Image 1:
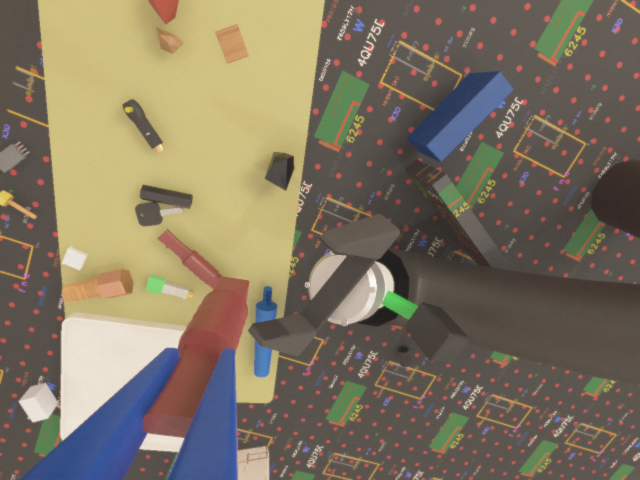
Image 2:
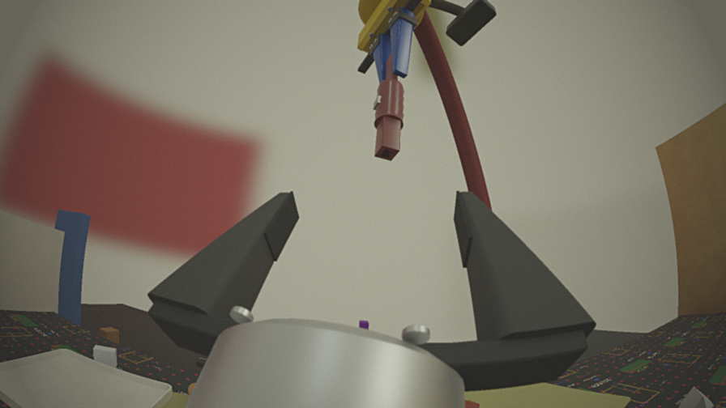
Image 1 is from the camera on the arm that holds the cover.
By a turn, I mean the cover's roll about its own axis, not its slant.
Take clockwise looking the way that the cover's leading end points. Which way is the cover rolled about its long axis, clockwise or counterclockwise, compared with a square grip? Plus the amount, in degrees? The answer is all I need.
clockwise, 9 degrees
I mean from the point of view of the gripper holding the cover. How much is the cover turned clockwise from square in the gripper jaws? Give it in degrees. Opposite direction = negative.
9
